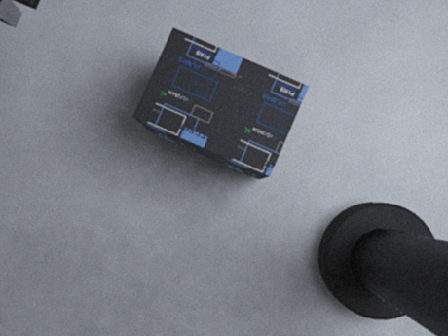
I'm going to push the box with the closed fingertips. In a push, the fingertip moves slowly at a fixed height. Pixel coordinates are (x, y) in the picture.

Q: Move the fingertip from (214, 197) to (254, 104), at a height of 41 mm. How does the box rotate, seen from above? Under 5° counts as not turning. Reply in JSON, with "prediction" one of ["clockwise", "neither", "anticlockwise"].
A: {"prediction": "anticlockwise"}
